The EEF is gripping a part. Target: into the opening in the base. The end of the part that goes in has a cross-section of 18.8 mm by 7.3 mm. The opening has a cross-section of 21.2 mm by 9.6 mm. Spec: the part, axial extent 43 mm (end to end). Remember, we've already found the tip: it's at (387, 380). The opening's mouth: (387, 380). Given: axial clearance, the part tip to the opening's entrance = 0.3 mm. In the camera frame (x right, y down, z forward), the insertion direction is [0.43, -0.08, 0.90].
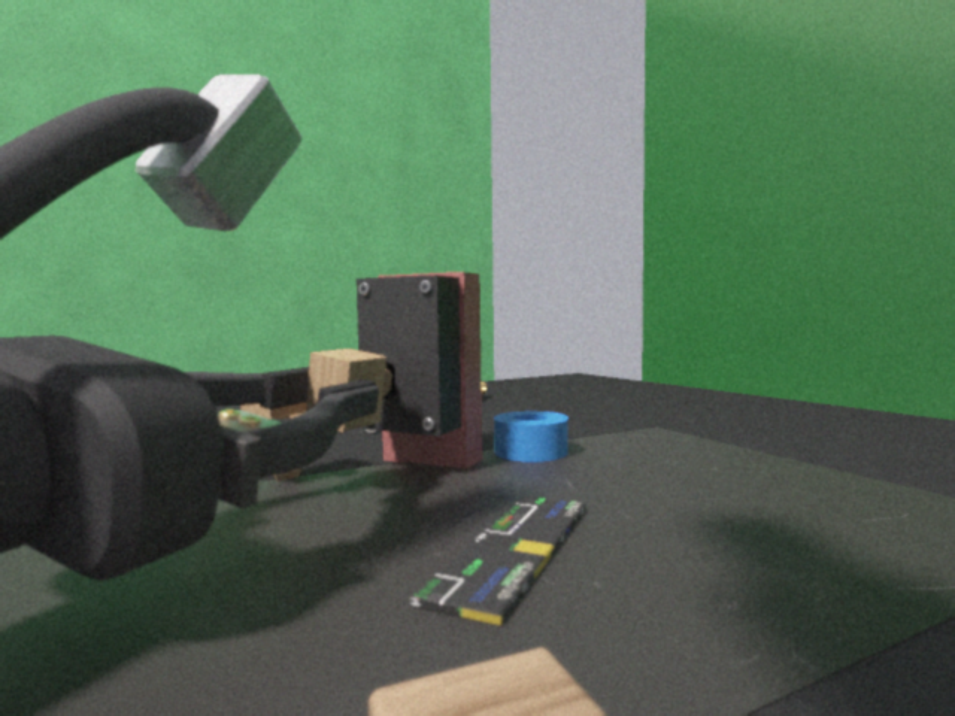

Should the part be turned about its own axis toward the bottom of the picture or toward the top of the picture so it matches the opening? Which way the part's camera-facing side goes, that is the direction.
up
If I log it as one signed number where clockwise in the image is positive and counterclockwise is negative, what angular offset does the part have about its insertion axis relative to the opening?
8.6°
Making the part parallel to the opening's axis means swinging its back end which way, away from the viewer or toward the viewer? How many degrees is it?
2.3° toward
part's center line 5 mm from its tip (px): (380, 381)
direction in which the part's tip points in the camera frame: [0.46, -0.08, 0.88]
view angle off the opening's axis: 34.7°
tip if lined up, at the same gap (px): (387, 380)
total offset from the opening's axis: 0.2 mm
